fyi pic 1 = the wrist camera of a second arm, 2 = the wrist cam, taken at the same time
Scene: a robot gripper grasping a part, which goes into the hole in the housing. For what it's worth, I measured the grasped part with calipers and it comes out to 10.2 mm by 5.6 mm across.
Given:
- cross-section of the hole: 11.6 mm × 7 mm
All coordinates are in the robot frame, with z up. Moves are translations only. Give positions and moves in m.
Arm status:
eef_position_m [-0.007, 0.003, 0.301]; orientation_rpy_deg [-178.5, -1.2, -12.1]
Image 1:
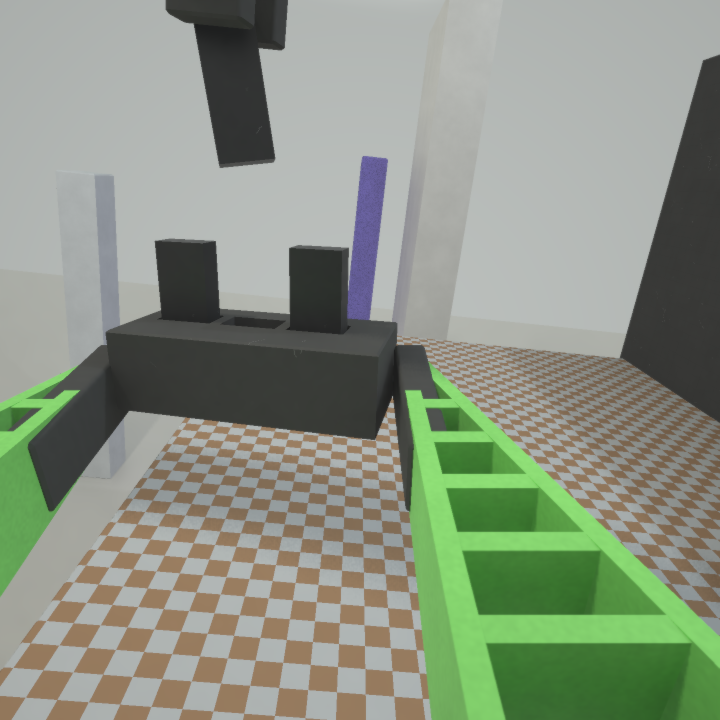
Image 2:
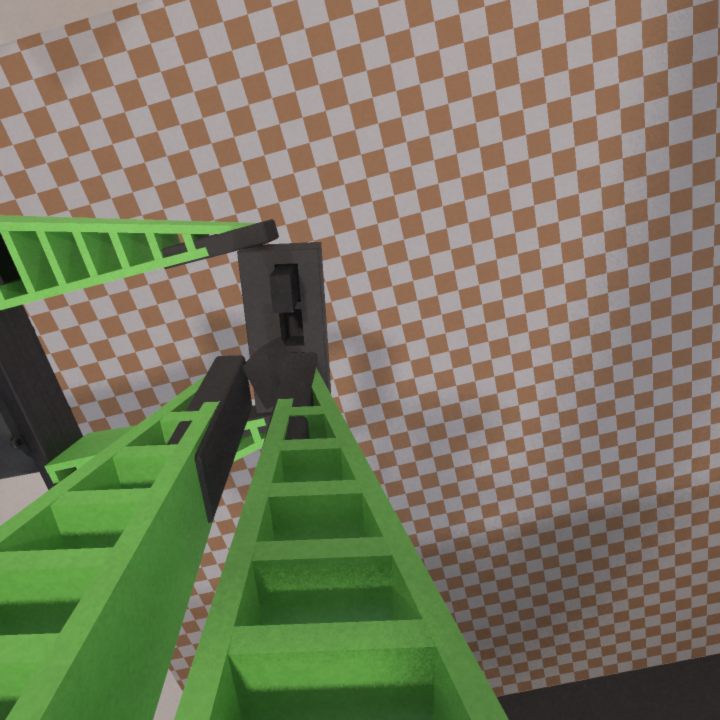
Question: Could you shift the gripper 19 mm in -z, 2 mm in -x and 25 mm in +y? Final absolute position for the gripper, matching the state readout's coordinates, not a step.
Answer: [-0.009, 0.028, 0.282]
